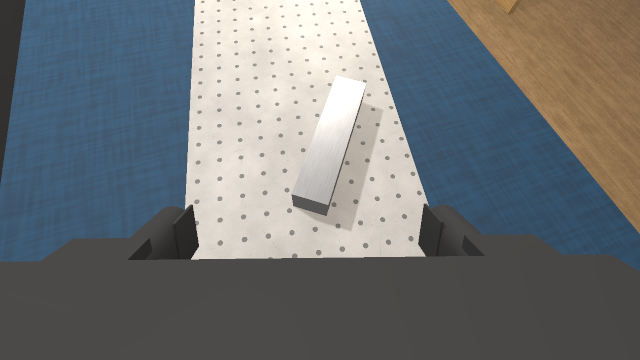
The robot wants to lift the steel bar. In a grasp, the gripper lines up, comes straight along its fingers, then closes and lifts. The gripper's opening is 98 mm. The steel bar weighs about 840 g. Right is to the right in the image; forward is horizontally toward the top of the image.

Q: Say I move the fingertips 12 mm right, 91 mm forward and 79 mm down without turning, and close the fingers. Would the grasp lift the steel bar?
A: No.

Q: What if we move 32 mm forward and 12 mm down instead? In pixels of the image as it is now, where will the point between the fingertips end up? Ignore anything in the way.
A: [310, 172]

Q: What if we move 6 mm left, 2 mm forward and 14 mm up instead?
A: [294, 208]

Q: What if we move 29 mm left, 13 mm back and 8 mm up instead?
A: [235, 251]
